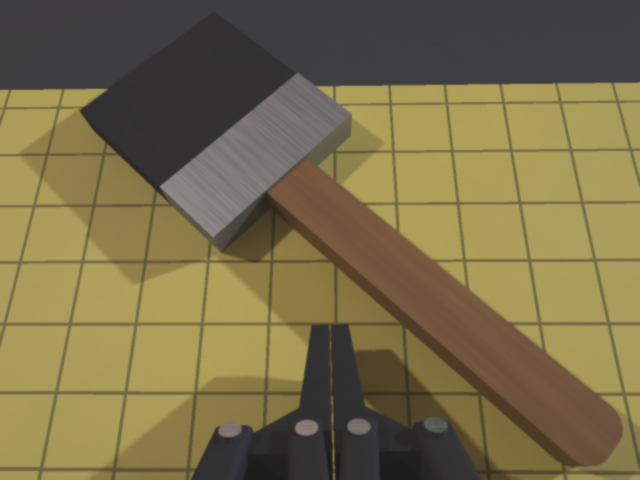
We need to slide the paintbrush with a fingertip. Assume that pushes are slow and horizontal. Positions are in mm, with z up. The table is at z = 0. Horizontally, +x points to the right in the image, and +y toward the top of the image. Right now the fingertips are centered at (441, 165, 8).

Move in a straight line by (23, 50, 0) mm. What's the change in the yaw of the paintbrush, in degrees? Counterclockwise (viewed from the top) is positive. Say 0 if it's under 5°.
23
